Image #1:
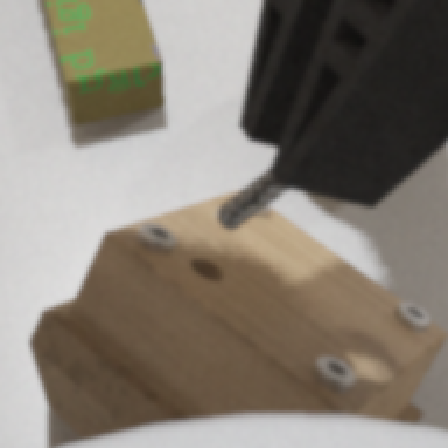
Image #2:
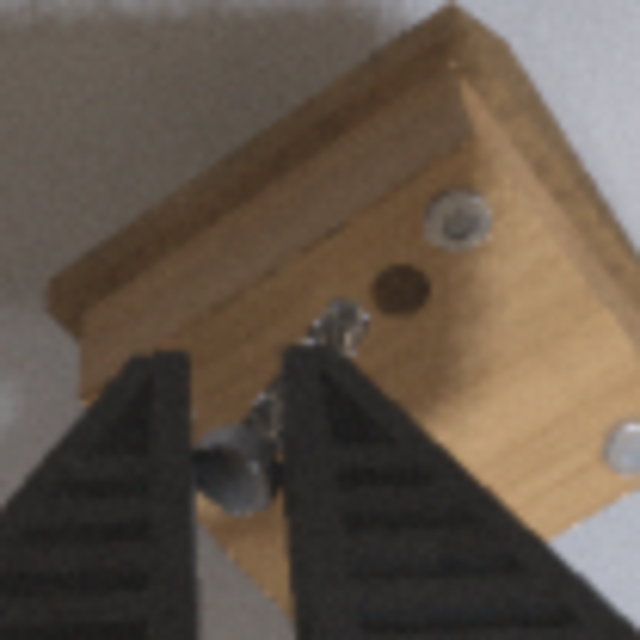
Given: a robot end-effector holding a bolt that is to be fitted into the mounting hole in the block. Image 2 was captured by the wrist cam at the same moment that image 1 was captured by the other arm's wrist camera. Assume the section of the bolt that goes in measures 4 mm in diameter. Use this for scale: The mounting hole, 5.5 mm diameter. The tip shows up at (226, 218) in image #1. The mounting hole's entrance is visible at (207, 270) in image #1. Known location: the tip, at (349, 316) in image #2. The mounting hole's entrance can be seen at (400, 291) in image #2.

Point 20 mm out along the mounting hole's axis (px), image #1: (264, 155)
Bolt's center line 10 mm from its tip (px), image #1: (272, 184)
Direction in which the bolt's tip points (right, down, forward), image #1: [-0.60, 0.52, 0.61]
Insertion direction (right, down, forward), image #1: [-0.41, 0.86, 0.30]
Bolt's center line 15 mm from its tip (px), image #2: (272, 422)
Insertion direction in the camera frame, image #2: [-0.04, -0.53, 0.84]
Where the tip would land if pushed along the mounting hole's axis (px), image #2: (338, 248)
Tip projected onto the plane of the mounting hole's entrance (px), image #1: (192, 288)
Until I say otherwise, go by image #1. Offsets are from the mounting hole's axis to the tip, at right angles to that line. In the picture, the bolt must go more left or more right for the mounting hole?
More right
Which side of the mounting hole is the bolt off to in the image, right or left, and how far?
Left, 0.8 mm
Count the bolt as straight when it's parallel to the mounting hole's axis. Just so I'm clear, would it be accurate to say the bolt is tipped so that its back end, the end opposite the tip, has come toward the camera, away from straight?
Yes
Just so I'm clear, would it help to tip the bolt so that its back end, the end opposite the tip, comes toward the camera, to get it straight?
No
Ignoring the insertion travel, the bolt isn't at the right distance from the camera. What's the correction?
Move it farther from the camera.
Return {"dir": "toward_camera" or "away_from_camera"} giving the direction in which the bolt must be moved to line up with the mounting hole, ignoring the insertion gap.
{"dir": "away_from_camera"}
